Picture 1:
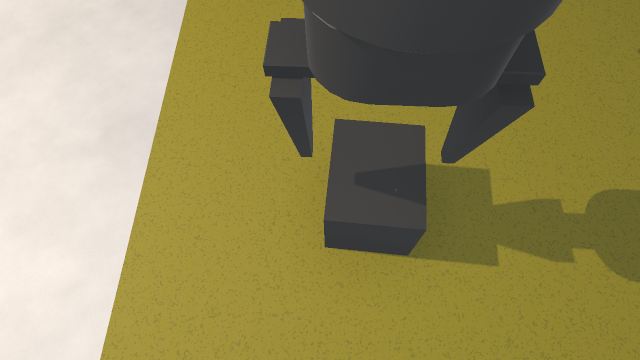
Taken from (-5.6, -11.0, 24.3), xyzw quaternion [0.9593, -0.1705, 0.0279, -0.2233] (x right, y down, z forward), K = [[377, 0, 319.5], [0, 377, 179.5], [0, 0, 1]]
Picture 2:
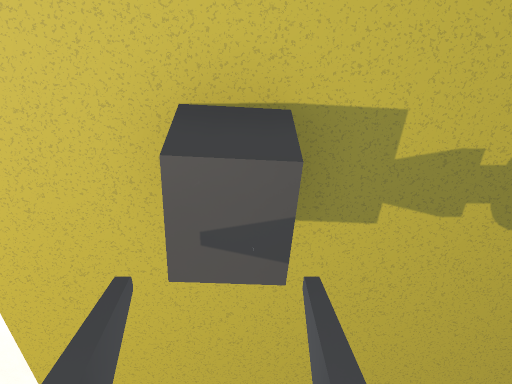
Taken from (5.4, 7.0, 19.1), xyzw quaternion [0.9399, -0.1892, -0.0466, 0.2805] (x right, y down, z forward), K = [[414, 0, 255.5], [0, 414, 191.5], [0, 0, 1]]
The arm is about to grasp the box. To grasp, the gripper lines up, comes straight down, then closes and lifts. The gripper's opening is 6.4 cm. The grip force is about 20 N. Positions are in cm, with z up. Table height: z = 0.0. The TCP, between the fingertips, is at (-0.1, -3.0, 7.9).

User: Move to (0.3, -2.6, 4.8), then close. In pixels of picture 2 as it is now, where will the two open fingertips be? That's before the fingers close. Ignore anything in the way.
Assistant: (151, 220) and (299, 220)

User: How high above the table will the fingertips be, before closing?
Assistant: 4.8 cm

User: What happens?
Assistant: It's held firmly, and lifts cleanly.

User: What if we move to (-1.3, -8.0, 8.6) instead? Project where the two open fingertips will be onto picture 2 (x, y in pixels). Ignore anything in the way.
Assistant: (165, 380) and (315, 379)

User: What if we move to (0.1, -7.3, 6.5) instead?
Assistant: (193, 320) and (333, 320)

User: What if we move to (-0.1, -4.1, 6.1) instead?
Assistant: (156, 267) and (306, 267)

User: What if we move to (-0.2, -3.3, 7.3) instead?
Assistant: (137, 278) and (301, 278)

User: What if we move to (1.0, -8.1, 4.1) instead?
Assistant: (221, 288) and (347, 288)

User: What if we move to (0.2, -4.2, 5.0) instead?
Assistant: (166, 250) and (309, 250)

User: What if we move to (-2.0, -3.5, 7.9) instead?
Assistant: (96, 305) and (260, 304)
